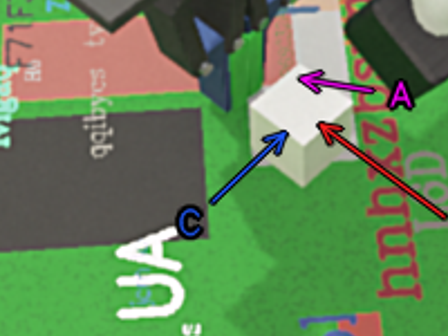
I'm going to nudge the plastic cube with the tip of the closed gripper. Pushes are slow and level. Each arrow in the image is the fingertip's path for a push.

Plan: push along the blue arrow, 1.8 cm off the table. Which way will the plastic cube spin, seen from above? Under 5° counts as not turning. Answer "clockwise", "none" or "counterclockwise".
none
